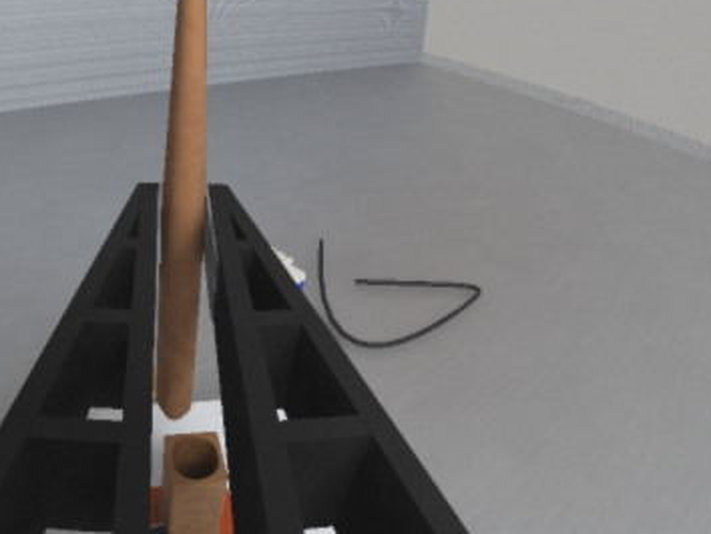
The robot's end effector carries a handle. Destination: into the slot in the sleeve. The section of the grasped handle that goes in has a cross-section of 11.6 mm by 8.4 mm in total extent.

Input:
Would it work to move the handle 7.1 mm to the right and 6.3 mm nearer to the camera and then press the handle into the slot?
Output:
Not yet. Roll the handle 15° clockwise, as seen from its top. Then make that move, and slide it straight in.

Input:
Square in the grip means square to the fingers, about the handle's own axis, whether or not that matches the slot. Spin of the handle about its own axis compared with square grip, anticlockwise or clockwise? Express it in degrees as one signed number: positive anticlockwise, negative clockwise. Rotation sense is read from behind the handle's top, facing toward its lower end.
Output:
21

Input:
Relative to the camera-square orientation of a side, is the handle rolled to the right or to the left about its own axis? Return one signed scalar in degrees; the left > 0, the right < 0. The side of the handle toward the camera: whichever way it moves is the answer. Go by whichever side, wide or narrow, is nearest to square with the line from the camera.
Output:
-24
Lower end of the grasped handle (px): [172, 411]
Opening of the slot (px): [195, 457]
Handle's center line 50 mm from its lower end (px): [180, 261]
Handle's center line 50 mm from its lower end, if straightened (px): [180, 261]
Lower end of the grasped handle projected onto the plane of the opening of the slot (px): [171, 439]
